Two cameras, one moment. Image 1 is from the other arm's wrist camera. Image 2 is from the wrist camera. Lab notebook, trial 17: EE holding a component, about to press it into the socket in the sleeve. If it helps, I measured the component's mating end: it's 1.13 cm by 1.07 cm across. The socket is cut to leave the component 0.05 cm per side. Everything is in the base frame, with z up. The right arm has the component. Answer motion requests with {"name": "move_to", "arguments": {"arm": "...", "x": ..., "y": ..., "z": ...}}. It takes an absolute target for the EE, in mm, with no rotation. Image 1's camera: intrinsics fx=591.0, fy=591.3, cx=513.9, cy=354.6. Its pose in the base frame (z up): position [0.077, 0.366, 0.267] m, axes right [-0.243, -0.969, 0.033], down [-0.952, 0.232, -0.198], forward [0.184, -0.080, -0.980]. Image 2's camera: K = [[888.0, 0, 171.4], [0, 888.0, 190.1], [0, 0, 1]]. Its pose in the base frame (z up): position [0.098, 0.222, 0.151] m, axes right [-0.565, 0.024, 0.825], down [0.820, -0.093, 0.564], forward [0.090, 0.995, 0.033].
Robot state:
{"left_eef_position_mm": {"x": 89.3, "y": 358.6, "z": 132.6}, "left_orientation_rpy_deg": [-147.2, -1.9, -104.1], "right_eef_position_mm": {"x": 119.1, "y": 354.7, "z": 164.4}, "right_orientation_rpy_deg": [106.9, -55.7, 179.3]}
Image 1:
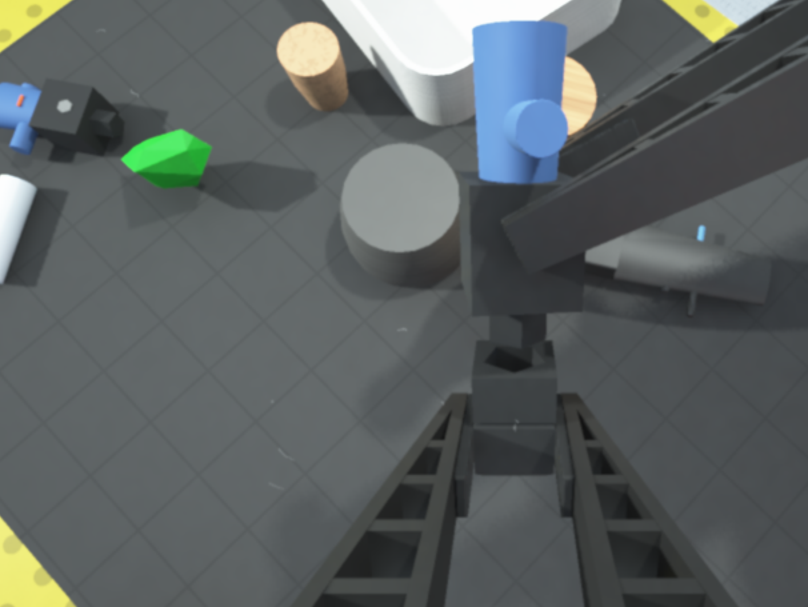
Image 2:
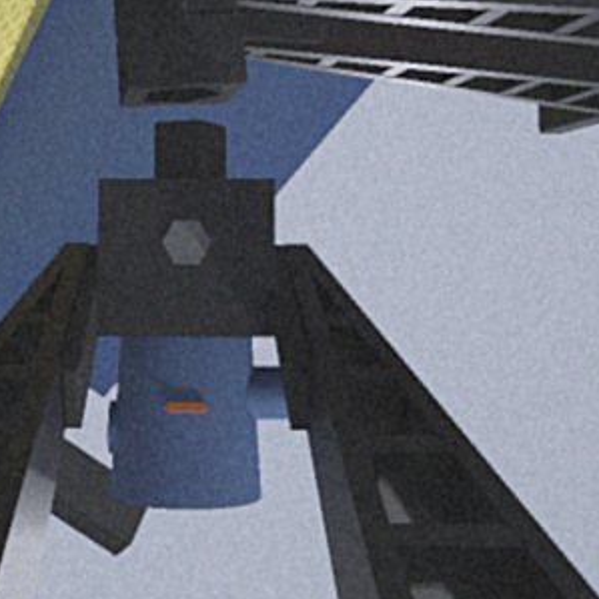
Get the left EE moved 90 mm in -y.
{"name": "move_to", "arguments": {"arm": "left", "x": 89.3, "y": 268.6, "z": 132.6}}
